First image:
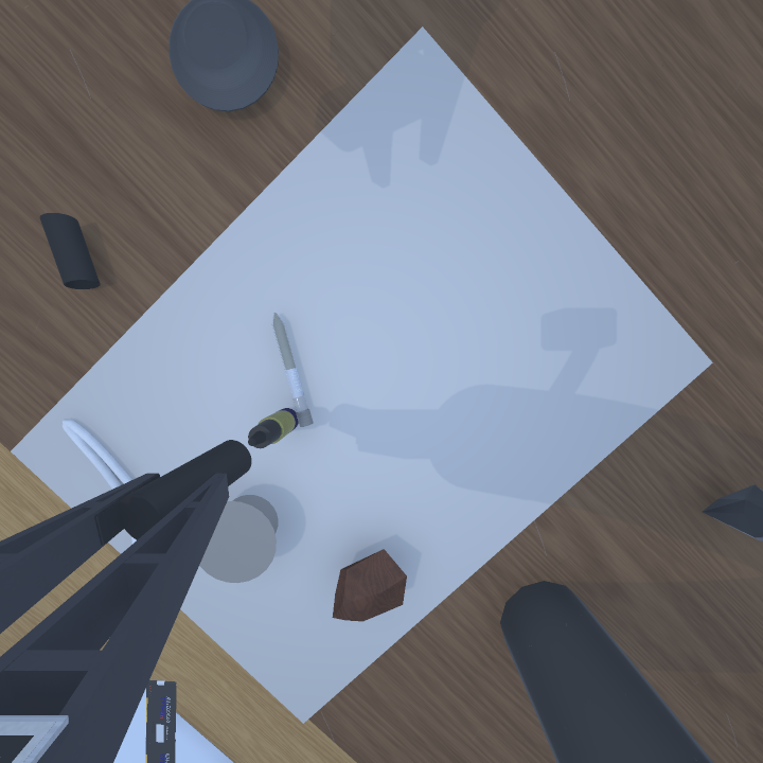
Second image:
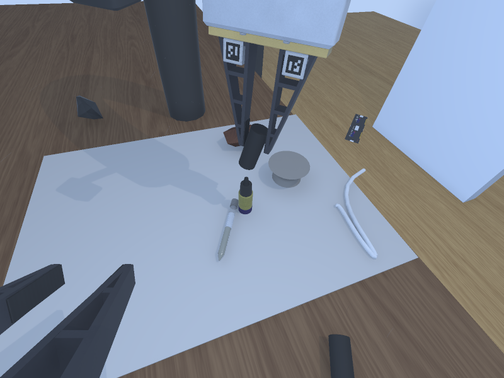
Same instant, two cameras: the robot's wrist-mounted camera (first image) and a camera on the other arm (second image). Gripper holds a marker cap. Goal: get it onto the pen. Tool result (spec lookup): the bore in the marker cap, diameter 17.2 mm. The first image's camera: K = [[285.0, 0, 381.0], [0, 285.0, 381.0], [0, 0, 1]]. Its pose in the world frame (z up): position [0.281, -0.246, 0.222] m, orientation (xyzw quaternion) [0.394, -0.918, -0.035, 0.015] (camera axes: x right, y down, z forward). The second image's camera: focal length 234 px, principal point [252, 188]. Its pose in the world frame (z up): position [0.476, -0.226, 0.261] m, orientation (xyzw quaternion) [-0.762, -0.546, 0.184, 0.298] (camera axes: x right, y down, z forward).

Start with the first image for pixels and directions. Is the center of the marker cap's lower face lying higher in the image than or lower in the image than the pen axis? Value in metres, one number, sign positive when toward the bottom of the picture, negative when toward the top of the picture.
0.002

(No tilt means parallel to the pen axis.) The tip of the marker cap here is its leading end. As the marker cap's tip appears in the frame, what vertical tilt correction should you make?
Tip tilted down

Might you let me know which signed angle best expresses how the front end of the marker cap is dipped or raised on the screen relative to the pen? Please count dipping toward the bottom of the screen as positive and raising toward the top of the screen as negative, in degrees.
-8°
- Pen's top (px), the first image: [252, 442]
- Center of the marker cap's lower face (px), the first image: [235, 457]
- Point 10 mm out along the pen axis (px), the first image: [243, 447]
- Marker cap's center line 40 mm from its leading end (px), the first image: [158, 507]
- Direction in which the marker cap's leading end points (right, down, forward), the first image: [0.22, -0.21, 0.95]
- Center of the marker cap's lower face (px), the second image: [246, 164]
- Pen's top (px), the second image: [246, 178]
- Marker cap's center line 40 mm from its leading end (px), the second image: [258, 134]
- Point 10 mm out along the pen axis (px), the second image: [246, 172]
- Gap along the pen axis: 0.021 m
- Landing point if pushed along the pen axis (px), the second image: [246, 176]
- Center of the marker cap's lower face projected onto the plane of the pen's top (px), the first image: [253, 445]

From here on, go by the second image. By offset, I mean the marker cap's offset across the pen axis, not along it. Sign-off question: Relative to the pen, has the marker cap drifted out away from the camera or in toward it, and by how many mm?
Out away from the camera, 2 mm

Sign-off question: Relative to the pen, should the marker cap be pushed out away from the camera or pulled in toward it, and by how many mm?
In toward the camera, 2 mm
